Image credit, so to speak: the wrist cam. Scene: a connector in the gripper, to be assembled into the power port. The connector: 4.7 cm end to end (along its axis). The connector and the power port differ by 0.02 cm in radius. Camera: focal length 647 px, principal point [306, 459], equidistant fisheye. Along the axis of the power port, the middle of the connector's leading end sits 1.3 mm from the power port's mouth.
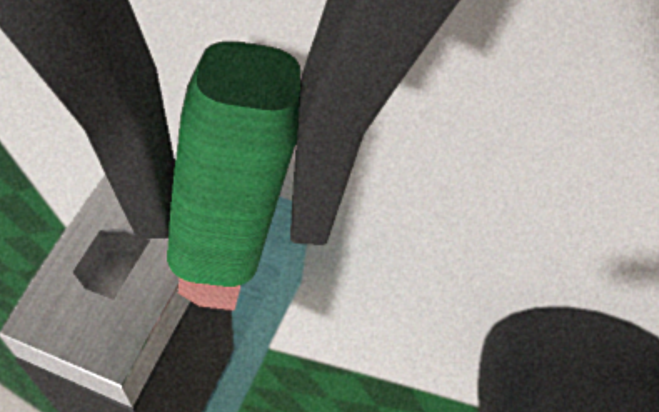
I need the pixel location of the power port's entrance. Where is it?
[109, 259]
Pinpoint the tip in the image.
[209, 273]
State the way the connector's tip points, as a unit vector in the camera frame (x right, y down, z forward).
[-0.23, 0.30, 0.93]
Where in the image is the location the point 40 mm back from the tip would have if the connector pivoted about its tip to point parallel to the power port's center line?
[193, 119]
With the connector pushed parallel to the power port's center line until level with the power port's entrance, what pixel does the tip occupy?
[209, 277]
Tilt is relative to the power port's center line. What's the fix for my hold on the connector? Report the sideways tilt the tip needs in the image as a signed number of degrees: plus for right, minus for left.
9°
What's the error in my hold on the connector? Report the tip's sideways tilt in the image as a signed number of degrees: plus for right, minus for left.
-9°
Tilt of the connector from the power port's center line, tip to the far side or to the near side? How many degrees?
Near side, 1°
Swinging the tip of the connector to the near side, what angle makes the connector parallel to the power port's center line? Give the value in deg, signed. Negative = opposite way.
-1
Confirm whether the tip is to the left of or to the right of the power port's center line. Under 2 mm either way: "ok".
Right
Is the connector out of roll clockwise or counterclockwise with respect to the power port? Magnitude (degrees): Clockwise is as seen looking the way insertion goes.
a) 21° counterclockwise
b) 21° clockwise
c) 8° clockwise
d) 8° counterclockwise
a
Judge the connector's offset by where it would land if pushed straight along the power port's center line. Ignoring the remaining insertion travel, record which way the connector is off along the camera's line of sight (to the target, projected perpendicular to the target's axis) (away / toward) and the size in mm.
Toward, 9.7 mm
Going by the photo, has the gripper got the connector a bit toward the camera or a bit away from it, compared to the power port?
A bit toward the camera, 9.7 mm.
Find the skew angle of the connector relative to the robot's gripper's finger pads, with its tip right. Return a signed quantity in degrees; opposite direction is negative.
-9
